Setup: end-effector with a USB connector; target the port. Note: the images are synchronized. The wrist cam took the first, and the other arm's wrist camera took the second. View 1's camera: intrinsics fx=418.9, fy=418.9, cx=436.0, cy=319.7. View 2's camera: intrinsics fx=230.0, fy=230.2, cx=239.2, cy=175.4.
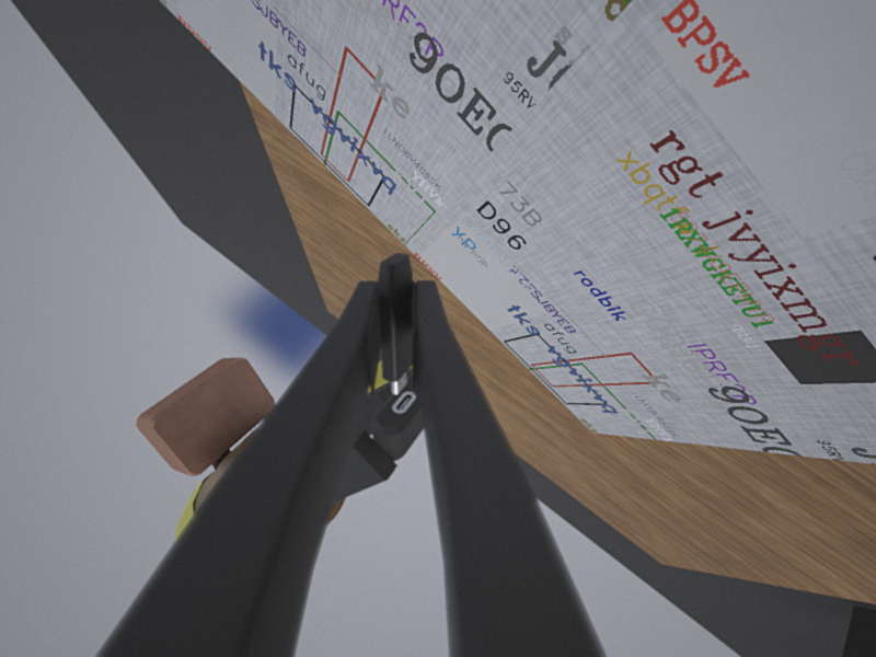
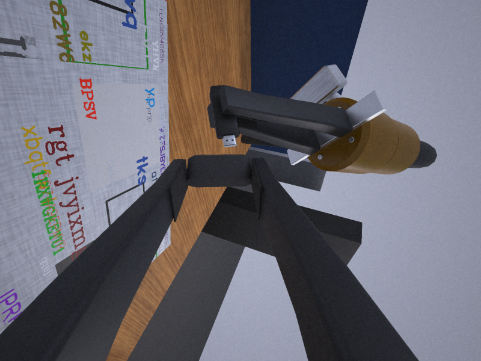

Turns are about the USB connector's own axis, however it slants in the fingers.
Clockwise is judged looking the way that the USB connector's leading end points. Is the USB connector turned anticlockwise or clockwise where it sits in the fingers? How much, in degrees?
Clockwise, 24°

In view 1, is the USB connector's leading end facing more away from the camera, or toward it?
Away

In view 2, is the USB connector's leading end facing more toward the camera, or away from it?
Toward

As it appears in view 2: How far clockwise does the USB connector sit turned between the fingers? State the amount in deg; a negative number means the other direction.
-24
